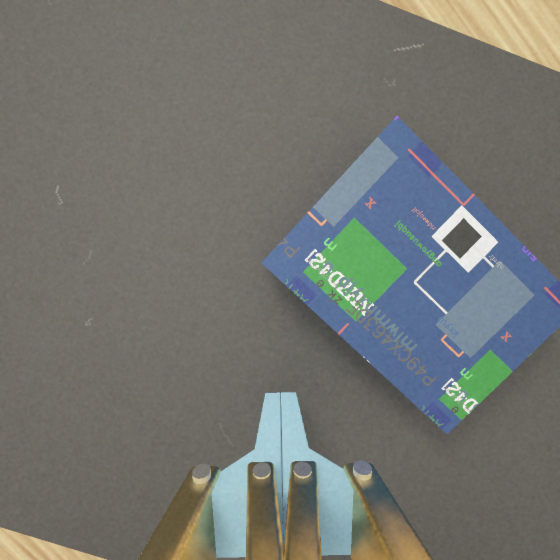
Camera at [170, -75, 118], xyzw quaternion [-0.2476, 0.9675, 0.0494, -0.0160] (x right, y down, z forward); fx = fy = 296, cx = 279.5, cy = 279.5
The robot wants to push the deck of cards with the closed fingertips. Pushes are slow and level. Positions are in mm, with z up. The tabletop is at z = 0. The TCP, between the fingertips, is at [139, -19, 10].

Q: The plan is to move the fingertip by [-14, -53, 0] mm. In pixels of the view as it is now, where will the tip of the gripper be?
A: [382, 314]

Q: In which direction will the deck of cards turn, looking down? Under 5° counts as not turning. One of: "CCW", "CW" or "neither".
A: neither
